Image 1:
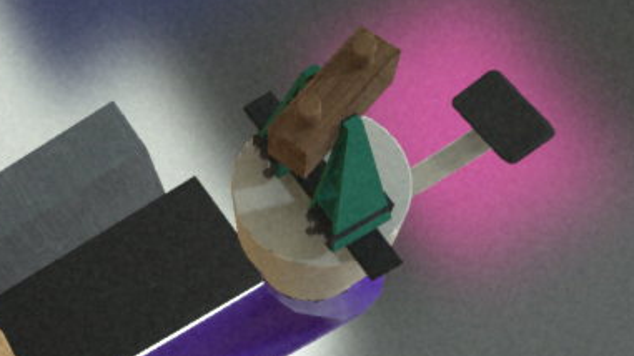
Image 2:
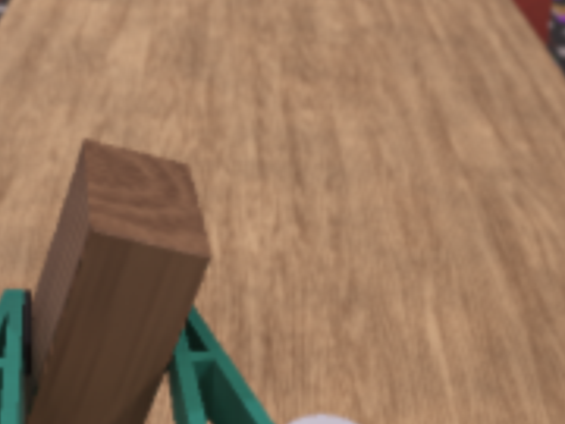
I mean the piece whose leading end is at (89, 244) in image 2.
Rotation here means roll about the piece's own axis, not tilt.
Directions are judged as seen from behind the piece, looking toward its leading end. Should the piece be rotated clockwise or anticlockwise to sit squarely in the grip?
Anticlockwise
